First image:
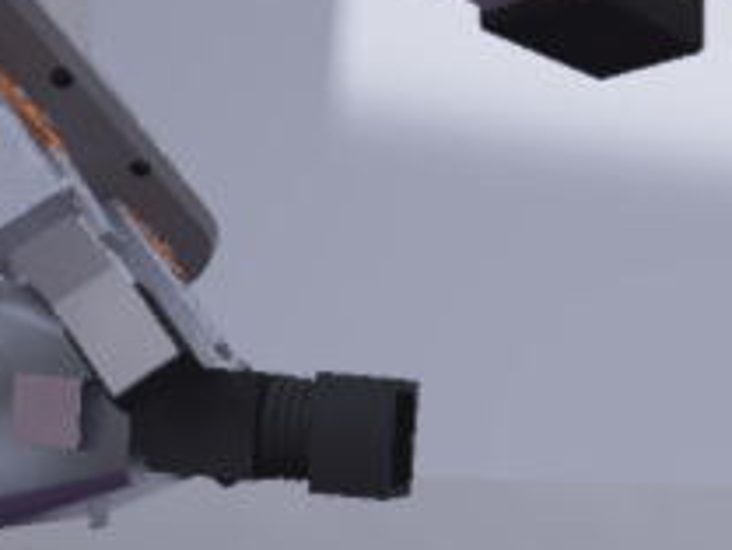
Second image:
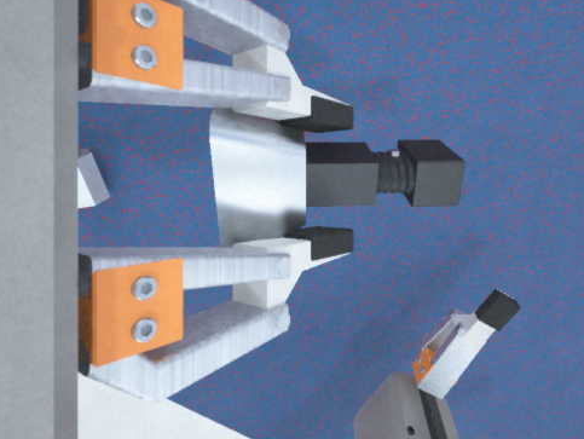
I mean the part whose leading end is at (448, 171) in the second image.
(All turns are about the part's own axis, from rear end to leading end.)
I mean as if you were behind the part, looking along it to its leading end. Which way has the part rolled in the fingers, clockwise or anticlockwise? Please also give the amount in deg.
23° clockwise
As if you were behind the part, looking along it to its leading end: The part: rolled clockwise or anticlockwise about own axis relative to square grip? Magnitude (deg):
23° clockwise
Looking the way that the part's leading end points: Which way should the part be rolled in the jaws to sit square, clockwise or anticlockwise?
anticlockwise
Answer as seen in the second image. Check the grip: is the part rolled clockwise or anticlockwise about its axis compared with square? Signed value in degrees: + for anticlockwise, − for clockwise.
-23
